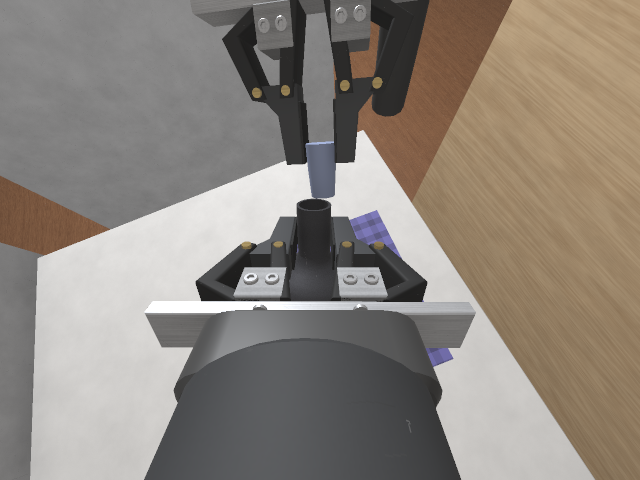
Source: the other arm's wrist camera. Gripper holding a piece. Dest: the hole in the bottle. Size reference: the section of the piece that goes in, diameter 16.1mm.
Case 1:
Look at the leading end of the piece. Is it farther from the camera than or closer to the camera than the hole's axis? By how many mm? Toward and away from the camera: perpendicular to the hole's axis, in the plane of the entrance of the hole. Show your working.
Leading end at [323, 195], hole at [313, 204]
Gap along the axis ≈ 1.4 mm
Pushed straight in, it lands at [323, 197]
Its miss has a component of 6.9 px farther from the camera
Scale that way ≈ 0.59 px/mm
Offset = 6.9 / 0.59 = 11.7 mm
Answer: 11.7 mm farther
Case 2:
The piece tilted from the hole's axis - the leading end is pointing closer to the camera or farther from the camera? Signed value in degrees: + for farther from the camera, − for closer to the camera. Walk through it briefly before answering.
If it were straight, the piece would be seen about 71° from end-on
It's seen about 75° from end-on
Its back end leans 75 - 71 = 4° farther from the camera, so its leading end points closer to the camera
Answer: -4
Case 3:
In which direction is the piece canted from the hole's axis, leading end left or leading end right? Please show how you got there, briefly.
Leading end at [323, 195]
20 mm back along its center line: [321, 161]
If it were straight, that would be at [323, 161]
The difference has a component of 2.0 px left
At about 1.75 px/mm, that's 2.0 / 1.75 = 1.1 mm
Its back end leans asin(1.1 / 20) = 3° that way, so its leading end points right
Answer: Right
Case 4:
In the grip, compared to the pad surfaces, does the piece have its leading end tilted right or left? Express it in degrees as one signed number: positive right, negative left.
0
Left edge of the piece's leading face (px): [311, 196]
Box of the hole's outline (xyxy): [298, 199, 328, 210]
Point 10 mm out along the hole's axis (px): [313, 187]
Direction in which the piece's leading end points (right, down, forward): [0.06, 0.91, 0.41]
